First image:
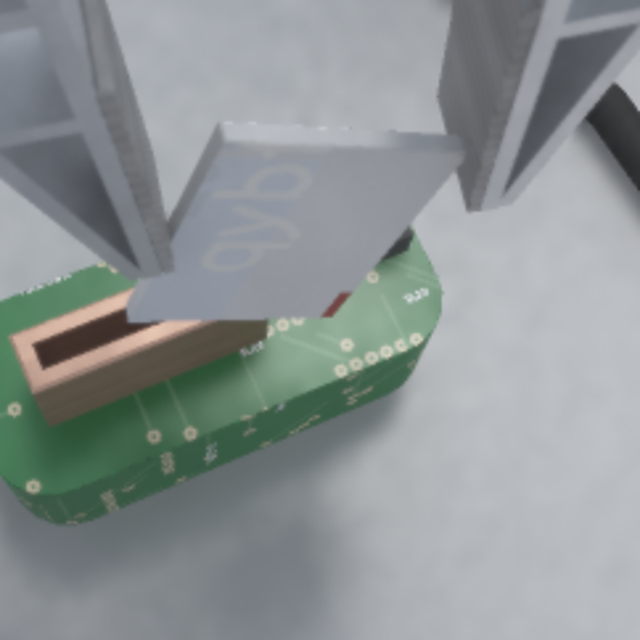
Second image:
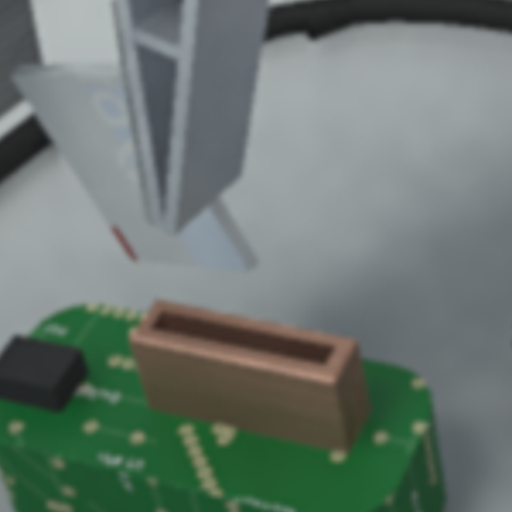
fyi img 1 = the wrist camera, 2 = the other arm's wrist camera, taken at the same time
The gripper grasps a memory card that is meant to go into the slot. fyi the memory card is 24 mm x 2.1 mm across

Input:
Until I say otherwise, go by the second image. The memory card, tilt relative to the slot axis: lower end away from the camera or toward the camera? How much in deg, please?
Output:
Toward, 12 degrees
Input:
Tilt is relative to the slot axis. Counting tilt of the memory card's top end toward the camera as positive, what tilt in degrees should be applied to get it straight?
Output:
12°
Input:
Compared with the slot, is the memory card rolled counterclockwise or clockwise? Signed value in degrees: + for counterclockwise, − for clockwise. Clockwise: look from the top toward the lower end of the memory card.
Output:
-13
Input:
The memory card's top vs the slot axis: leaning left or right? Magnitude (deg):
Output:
Left, 16 degrees
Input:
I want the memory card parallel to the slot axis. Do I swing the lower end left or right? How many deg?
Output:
Left, 16 degrees
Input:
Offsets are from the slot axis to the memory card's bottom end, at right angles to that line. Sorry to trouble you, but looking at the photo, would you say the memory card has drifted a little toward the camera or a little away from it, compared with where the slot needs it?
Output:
away
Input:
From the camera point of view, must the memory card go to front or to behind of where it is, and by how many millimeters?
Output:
To front, 10 mm
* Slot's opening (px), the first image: [141, 315]
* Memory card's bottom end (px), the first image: [231, 312]
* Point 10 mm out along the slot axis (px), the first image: [135, 281]
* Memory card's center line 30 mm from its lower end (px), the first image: [341, 151]
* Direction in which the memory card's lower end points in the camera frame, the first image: [-0.37, 0.39, 0.84]
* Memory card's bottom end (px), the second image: [194, 261]
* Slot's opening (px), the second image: [241, 337]
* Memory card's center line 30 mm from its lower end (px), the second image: [78, 80]
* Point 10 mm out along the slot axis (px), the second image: [228, 281]
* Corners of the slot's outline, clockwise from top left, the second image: [161, 310], [336, 346], [325, 365], [149, 328]
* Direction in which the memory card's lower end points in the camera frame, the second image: [0.40, 0.81, 0.44]
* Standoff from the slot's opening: 6 mm
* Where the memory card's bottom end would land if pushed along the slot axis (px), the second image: [202, 294]
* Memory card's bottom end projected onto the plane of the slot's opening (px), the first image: [231, 331]
